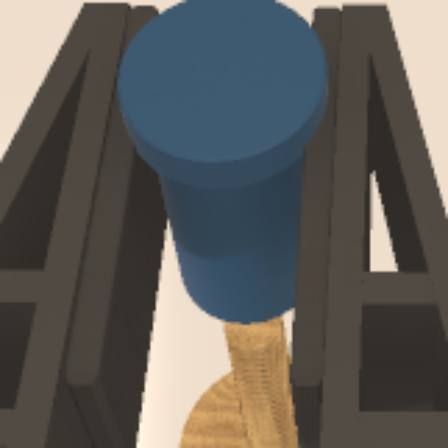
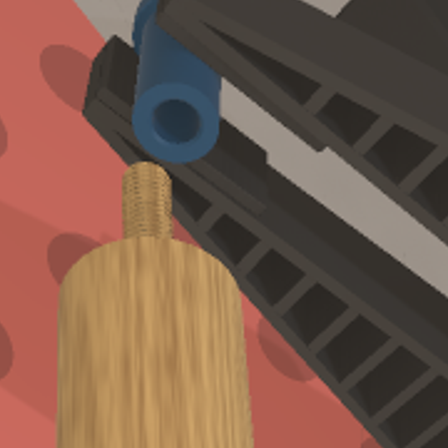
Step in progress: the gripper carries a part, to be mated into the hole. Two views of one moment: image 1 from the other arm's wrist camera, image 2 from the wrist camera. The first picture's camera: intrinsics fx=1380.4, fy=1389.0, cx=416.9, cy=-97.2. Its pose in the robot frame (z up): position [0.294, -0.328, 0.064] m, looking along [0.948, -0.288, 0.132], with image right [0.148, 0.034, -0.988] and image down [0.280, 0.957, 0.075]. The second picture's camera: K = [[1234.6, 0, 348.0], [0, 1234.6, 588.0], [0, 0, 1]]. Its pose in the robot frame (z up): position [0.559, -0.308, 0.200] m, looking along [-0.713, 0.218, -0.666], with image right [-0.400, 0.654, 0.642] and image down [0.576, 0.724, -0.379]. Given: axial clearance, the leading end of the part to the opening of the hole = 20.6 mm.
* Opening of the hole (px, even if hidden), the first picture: (250, 259)
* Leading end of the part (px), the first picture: (253, 322)
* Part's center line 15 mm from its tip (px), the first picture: (268, 407)
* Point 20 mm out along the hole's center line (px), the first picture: (266, 365)
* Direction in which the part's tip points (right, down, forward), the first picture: [-0.03, -0.78, -0.63]
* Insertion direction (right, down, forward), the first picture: [0.01, -0.69, -0.73]
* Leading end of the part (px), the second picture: (146, 180)
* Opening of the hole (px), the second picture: (175, 123)
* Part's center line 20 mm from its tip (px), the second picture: (150, 296)
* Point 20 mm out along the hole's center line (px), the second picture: (168, 208)
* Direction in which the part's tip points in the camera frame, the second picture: [-0.11, -0.84, 0.53]
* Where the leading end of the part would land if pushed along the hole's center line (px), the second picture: (155, 94)
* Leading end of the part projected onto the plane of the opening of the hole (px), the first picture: (235, 210)

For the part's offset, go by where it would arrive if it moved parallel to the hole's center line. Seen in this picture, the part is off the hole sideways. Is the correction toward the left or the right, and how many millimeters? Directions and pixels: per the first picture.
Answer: Toward the right, 1 mm

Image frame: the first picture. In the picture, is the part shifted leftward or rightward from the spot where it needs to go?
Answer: It's shifted leftward.

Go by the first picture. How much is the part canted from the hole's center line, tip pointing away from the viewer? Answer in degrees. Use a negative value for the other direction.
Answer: 8

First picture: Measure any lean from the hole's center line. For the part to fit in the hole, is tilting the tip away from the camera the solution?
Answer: No

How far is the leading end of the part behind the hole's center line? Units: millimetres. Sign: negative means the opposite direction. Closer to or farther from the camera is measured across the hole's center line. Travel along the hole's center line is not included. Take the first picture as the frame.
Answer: 5

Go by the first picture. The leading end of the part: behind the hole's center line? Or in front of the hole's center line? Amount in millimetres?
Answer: 5 mm behind
